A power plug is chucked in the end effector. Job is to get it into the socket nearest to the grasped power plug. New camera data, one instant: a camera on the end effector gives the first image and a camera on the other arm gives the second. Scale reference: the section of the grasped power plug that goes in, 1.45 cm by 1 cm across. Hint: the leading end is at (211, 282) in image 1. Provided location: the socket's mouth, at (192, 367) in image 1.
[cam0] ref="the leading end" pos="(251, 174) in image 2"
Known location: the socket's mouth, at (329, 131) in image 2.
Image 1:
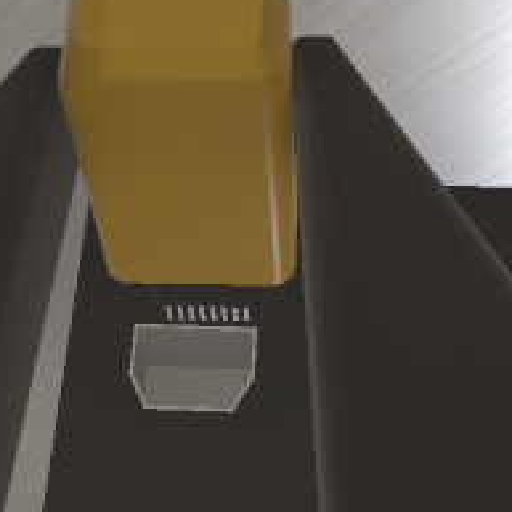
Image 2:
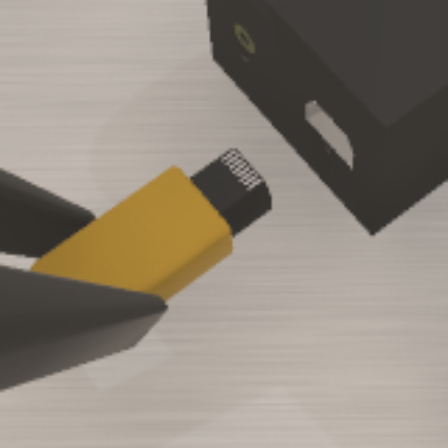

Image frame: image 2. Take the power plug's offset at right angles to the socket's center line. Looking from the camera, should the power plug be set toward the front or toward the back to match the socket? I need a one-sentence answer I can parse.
It should be set toward the front.

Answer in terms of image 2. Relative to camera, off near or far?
Far

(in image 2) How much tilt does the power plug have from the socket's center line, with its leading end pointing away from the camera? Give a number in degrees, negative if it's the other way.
0

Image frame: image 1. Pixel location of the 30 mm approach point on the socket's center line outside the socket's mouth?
(172, 255)

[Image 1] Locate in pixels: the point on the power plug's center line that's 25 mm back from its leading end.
(195, 171)

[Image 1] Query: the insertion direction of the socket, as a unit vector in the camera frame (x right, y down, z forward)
[0.02, 0.60, 0.80]

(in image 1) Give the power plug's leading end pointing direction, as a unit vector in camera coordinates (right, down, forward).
[0.03, 0.60, 0.80]

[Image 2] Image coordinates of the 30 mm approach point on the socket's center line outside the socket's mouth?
(218, 210)

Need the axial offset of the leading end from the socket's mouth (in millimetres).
19

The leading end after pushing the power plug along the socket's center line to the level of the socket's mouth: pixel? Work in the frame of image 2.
(319, 125)

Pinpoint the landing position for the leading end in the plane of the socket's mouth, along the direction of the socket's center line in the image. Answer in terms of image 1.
(220, 349)
